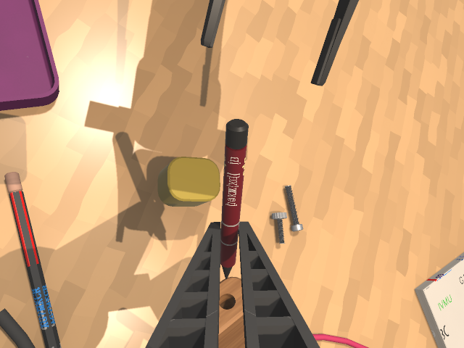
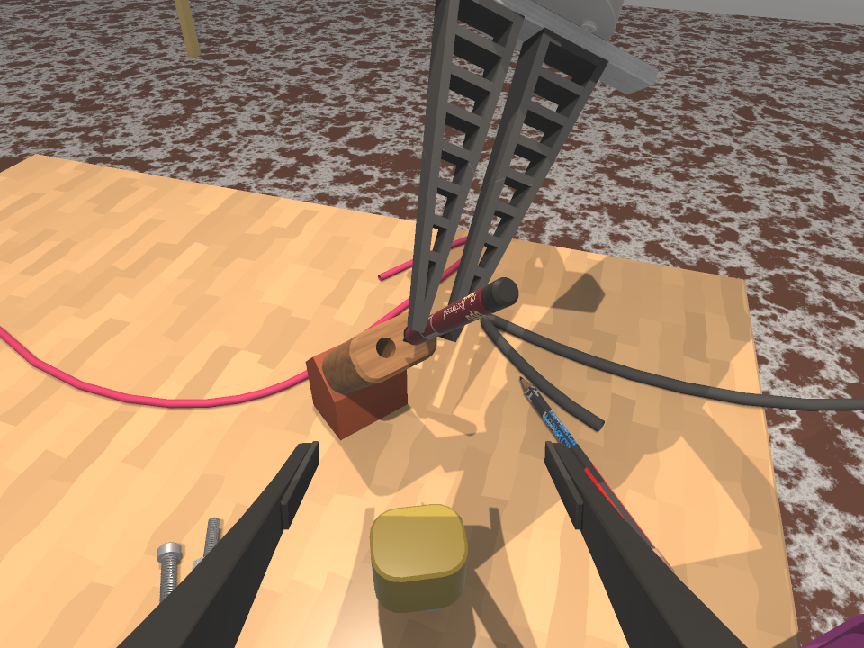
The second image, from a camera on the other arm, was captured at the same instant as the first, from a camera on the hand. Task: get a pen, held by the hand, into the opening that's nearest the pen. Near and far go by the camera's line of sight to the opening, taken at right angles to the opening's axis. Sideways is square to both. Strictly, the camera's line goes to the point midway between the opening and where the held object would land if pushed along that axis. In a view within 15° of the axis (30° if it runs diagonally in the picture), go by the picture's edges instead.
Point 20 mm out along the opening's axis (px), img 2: [403, 339]
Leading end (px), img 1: [226, 278]
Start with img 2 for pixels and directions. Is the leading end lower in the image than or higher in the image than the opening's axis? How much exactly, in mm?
1 mm lower
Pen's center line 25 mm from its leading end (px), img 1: [228, 244]
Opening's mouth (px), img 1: [227, 301]
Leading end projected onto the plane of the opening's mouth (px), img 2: [385, 349]
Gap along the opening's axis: 20 mm
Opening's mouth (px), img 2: [386, 347]
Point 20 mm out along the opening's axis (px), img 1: [226, 280]
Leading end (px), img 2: [403, 340]
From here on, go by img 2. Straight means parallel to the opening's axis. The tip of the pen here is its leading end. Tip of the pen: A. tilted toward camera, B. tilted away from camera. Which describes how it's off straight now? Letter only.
B
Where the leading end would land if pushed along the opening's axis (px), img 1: [226, 300]
